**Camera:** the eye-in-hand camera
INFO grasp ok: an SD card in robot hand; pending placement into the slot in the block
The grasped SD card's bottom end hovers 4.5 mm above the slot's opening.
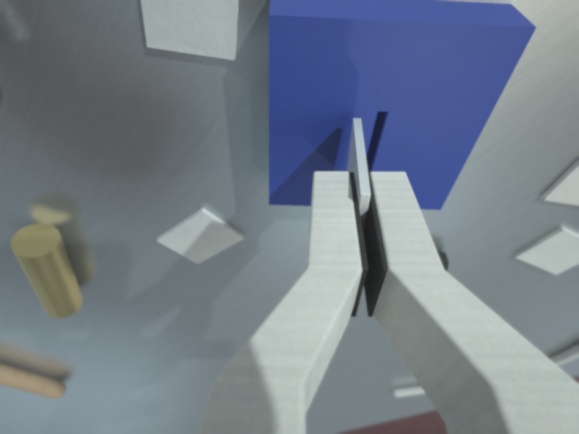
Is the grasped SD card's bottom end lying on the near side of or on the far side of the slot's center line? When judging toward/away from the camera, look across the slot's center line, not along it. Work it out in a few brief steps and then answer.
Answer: Leading end at [352, 155], slot at [373, 147]
Gap along the axis ≈ 4.5 mm
Pushed straight in, it lands at [350, 145]
Its miss has a component of 7.4 px to the near side
Scale that way ≈ 2.59 px/mm
Offset = 7.4 / 2.59 = 2.9 mm
Answer: Near side
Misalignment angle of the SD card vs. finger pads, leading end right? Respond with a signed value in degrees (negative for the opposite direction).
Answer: 3
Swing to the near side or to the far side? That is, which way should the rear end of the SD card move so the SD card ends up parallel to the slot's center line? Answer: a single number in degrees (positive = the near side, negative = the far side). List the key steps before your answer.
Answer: If it were straight, the SD card would be seen about 40° from end-on
It's seen about 34° from end-on
Its rear end leans 40 - 34 = 6° to the near side, so its leading end points to the far side
Answer: -6
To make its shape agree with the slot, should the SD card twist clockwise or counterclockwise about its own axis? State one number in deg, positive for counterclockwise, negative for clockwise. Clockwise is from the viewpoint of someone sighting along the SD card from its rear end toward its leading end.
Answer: -3
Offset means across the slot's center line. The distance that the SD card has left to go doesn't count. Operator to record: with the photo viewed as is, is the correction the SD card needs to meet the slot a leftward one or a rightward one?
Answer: Rightward
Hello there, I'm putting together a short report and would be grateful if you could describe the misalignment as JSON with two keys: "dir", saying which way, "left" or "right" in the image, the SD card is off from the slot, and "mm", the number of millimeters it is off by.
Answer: {"dir": "left", "mm": 6.4}
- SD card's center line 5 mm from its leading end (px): [353, 165]
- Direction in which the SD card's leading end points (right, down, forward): [0.08, -0.69, 0.72]
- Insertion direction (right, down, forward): [0.00, -0.75, 0.66]
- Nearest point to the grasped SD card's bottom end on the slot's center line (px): [375, 157]
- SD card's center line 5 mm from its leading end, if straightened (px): [354, 166]
